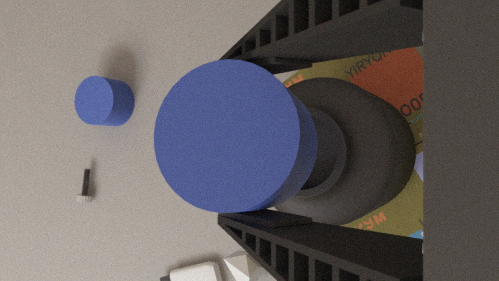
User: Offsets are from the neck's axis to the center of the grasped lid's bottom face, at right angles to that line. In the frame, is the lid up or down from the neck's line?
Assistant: It's up from the line in the frame.

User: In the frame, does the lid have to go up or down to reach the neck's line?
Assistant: It has to go down in the frame.

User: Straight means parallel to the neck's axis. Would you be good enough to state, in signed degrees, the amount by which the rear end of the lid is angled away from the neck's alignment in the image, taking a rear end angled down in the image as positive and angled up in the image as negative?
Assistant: -5°

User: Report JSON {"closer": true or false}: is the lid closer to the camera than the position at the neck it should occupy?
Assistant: {"closer": false}

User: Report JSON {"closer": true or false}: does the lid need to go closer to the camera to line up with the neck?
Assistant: {"closer": true}

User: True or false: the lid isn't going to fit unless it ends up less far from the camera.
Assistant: True

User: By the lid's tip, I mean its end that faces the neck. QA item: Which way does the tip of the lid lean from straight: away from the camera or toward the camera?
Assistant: The tip leans 8° away from the camera.
